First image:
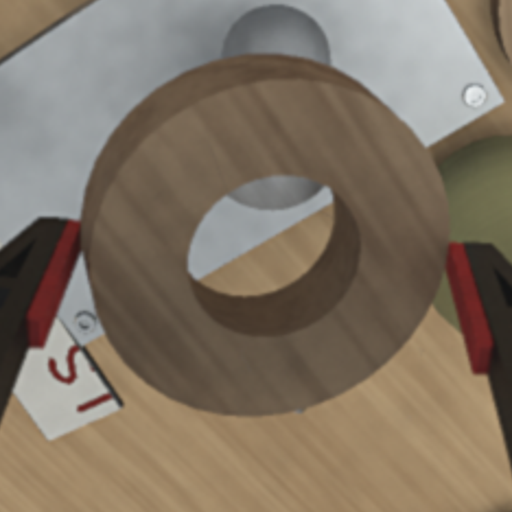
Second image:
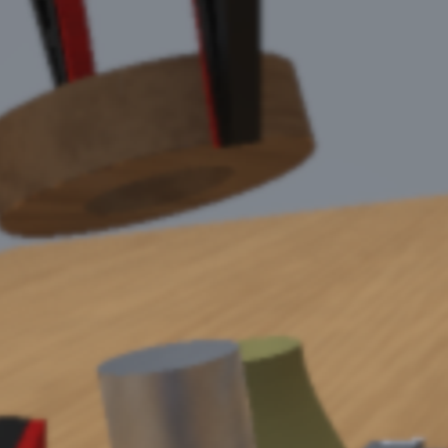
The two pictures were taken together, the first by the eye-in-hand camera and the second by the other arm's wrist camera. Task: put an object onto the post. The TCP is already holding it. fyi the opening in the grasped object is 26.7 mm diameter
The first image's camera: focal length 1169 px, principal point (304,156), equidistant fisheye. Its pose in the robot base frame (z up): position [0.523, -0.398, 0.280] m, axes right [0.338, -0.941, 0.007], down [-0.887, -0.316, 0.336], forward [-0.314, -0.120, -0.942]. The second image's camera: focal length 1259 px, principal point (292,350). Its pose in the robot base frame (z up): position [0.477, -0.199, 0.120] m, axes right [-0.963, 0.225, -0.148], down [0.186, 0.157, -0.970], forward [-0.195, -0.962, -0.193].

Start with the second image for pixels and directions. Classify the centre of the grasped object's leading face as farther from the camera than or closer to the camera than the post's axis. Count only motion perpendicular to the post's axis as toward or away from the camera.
closer
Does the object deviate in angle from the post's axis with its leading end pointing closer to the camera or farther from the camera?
closer
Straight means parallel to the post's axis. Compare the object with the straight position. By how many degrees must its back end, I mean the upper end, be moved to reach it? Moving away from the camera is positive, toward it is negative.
-14°
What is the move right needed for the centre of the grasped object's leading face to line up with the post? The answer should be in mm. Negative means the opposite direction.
-3.4
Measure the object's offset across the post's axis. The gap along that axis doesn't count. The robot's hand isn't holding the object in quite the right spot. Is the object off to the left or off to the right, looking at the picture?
It's off to the right.
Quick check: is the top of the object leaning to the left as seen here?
Yes.
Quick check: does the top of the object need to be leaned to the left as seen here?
No.
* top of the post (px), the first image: (270,146)
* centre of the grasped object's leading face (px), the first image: (254,221)
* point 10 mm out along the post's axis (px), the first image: (269,164)
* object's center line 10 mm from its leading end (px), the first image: (269,247)
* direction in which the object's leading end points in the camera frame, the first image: [-0.27, -0.35, 0.90]
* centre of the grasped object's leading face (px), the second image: (159,190)
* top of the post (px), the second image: (168,356)
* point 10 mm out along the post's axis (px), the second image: (158,300)
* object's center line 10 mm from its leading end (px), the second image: (144,134)
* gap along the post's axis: 28.8 mm
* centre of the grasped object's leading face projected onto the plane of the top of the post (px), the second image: (187,353)
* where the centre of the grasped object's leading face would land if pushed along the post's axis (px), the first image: (259,160)
